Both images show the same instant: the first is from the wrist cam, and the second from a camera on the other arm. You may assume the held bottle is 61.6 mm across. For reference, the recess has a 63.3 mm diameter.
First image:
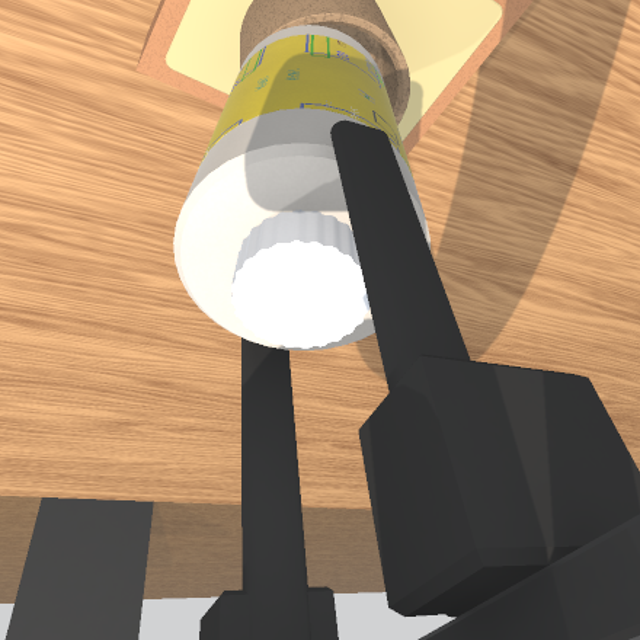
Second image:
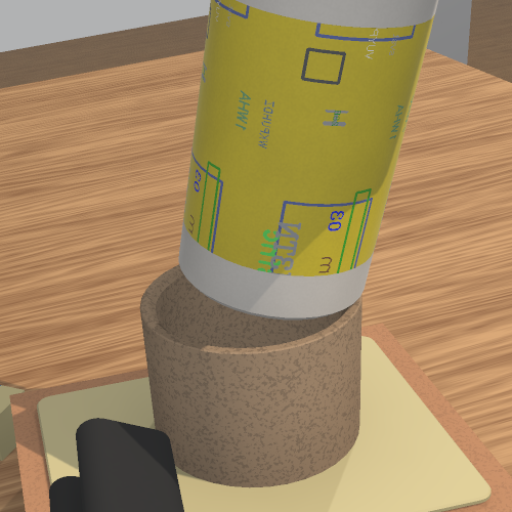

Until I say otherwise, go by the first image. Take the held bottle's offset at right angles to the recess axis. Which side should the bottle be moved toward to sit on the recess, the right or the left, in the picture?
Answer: right

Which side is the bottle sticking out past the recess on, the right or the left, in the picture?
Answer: left

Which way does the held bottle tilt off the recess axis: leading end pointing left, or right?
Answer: right

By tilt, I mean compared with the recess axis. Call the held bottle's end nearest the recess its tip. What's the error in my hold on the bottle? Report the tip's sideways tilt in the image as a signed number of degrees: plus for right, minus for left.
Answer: 4°

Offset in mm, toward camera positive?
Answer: 4.2 mm

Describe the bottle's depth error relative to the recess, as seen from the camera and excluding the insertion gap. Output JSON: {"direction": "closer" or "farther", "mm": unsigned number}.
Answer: {"direction": "closer", "mm": 4.2}

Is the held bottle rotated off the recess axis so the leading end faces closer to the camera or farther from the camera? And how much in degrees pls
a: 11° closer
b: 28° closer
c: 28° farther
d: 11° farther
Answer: d

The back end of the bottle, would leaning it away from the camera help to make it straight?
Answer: Yes
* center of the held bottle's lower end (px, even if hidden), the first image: (310, 100)
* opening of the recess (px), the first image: (326, 98)
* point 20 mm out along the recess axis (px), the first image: (332, 123)
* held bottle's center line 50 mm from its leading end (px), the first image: (308, 153)
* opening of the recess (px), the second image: (249, 295)
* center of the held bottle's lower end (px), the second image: (270, 273)
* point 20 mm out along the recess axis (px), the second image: (246, 240)
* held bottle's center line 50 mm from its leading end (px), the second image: (298, 127)
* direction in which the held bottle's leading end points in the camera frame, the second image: [-0.10, 0.80, 0.59]
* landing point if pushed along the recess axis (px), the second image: (271, 289)
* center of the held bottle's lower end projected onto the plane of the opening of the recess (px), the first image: (309, 93)
